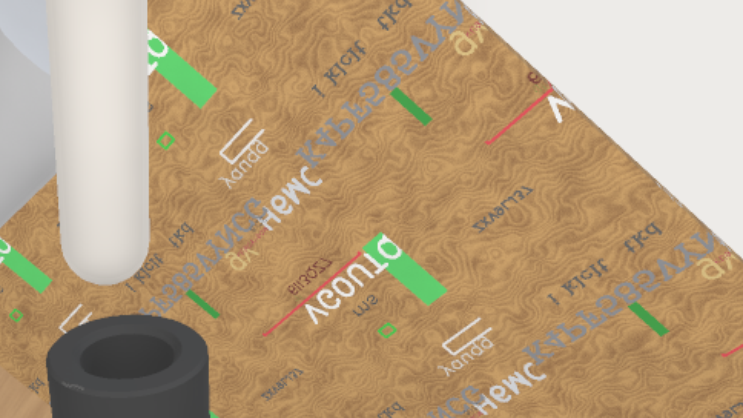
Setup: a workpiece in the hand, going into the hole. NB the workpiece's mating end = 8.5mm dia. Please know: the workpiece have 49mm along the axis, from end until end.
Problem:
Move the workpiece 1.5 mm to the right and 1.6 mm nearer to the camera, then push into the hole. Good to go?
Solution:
Not yet. That move goes the wrong way. Swing the workpiece's back end 2° to the left and 3° further from the camera, pivoting on its tip. Shift the workpiece 1.5 mm to the right and 1.6 mm further from the camera. Then guide it straight in.
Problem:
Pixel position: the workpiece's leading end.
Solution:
[106, 279]
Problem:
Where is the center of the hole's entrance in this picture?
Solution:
[126, 349]
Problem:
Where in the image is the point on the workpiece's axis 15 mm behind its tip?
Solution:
[101, 130]
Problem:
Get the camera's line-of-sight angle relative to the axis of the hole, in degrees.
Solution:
61
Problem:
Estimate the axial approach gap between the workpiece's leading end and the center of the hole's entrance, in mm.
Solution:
8.9
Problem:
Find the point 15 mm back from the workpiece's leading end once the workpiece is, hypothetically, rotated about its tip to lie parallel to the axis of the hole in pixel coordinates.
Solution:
[94, 128]
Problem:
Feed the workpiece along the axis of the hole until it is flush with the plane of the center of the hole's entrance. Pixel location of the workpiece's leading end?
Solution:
[112, 358]
